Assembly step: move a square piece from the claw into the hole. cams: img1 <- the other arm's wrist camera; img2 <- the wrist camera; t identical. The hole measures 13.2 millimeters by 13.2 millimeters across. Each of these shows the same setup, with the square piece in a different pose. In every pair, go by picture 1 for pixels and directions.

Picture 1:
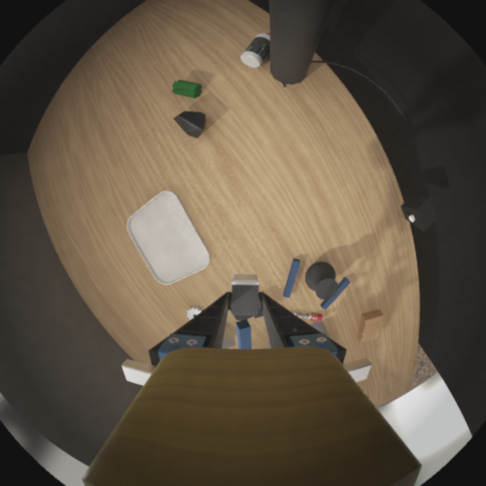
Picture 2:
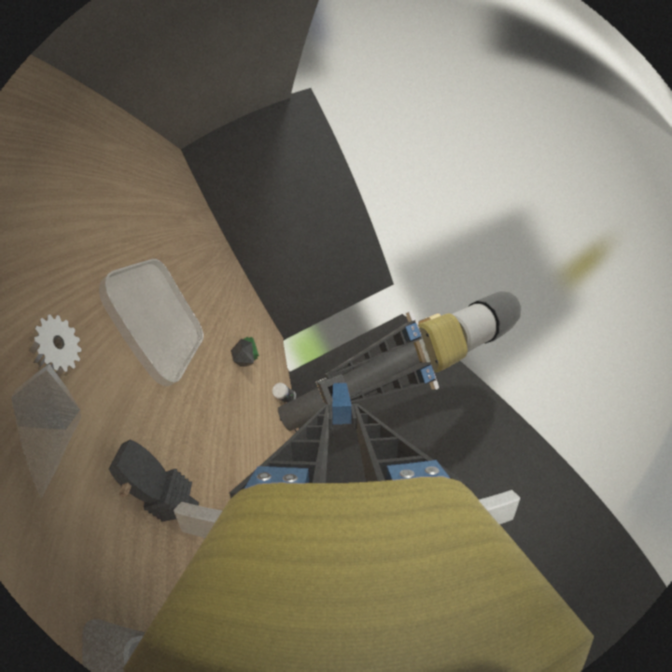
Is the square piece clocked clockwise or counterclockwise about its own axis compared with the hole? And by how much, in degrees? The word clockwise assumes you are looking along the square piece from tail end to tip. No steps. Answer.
clockwise, 18°
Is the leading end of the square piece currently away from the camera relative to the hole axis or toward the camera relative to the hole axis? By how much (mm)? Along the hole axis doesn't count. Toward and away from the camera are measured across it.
toward, 2.2 mm
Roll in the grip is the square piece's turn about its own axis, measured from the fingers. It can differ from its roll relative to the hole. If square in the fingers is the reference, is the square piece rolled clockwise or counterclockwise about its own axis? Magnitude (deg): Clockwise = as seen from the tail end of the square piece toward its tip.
0°
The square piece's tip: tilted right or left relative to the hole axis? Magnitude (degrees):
left, 3°

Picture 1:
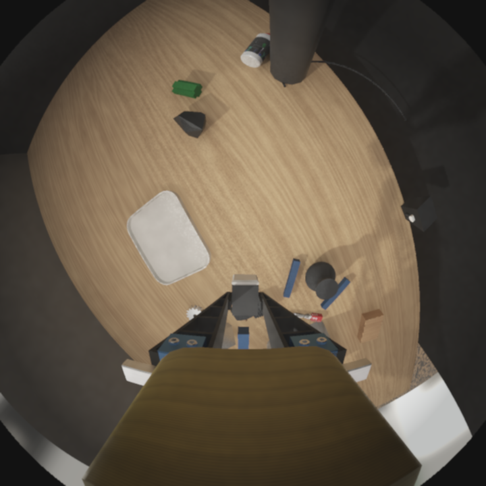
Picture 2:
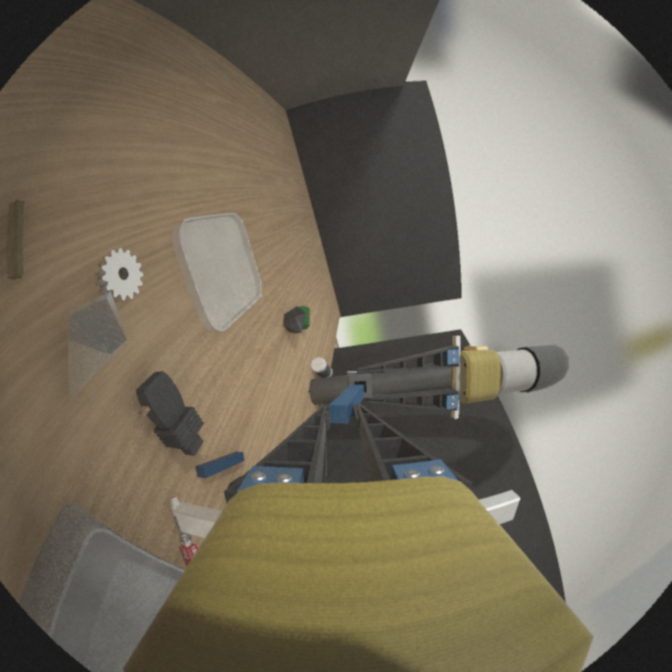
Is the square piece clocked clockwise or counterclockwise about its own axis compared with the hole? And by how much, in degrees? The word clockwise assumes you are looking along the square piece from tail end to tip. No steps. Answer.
0°
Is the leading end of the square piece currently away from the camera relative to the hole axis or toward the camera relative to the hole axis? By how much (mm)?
away, 6.1 mm
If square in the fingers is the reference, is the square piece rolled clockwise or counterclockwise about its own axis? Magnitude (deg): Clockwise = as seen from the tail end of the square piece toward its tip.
0°
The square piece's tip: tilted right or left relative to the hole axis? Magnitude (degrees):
0°
